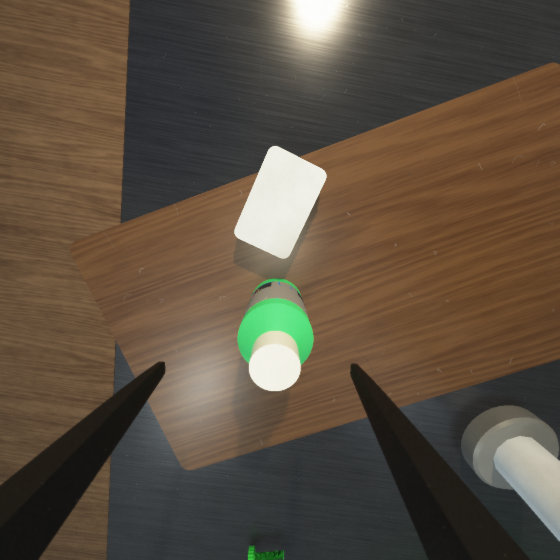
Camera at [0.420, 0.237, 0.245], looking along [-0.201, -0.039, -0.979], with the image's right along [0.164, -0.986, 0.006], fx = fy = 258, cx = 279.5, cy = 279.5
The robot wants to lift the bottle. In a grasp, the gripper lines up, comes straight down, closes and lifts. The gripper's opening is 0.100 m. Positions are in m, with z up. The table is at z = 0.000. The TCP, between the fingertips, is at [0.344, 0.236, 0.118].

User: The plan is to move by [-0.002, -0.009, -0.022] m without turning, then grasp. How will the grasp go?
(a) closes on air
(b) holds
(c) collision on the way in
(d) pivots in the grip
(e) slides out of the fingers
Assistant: b

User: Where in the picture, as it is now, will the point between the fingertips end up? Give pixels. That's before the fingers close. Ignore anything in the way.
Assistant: [274, 353]
